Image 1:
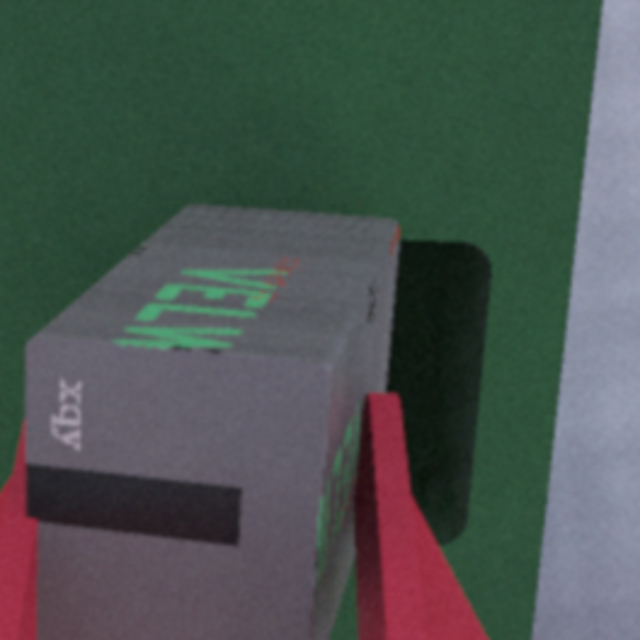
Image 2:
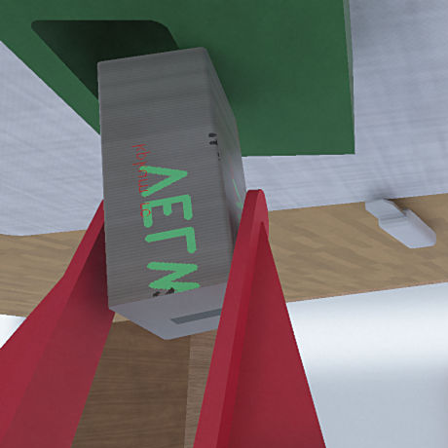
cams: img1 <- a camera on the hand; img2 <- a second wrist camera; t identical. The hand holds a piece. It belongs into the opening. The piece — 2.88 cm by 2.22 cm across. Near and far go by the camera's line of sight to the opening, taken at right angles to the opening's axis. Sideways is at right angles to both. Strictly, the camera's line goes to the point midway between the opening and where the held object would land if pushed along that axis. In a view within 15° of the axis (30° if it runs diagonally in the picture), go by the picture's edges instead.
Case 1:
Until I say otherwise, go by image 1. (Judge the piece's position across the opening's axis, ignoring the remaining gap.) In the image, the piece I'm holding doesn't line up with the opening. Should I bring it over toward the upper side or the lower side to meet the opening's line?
lower

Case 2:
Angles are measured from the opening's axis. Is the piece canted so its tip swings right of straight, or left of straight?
Right

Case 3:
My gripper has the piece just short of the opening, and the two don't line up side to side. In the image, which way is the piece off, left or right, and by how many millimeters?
Left, 8.2 mm

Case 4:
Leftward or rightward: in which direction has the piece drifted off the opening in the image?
Leftward

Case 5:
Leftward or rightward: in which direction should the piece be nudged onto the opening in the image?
Rightward

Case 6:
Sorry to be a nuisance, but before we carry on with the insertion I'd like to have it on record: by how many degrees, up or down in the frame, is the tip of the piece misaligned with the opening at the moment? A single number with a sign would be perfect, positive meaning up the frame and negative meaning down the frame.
+5.3°

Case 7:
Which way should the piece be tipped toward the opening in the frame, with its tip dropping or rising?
dropping

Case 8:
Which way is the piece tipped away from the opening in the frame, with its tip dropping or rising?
rising
